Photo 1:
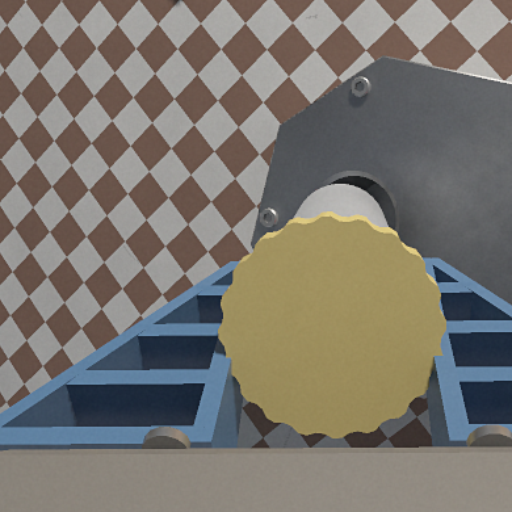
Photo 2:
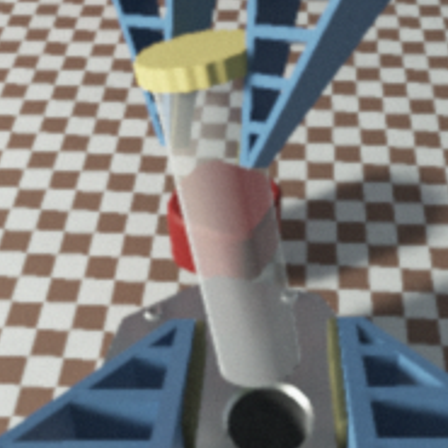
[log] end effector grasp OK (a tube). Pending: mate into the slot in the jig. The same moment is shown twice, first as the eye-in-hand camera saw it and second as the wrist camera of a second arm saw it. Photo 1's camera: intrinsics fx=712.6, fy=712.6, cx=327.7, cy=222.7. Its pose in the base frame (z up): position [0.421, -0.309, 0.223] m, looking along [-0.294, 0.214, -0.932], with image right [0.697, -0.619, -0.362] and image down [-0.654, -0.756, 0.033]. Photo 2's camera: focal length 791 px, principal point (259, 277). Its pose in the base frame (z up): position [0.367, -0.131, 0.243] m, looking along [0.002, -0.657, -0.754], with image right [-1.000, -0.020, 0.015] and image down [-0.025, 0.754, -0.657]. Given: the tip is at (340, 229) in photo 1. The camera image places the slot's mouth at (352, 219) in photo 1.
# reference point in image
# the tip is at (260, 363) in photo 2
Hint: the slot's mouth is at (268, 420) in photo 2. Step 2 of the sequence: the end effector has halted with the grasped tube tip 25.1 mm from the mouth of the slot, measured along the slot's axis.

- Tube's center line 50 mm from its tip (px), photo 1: (337, 263)
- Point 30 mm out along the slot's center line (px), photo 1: (314, 222)
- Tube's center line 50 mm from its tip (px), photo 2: (230, 219)
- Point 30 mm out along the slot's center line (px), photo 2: (270, 367)
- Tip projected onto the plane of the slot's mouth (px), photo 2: (259, 407)
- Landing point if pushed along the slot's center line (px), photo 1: (368, 225)

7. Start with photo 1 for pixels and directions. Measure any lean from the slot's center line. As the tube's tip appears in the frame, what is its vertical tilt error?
Tip tilted up

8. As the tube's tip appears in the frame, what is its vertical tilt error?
Tip tilted up

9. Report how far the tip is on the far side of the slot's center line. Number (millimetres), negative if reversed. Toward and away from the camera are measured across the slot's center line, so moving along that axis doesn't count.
-5

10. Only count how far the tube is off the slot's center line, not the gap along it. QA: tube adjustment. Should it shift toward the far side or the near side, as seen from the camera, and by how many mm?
Far side, 5 mm

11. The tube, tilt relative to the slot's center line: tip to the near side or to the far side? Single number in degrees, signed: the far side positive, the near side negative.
19
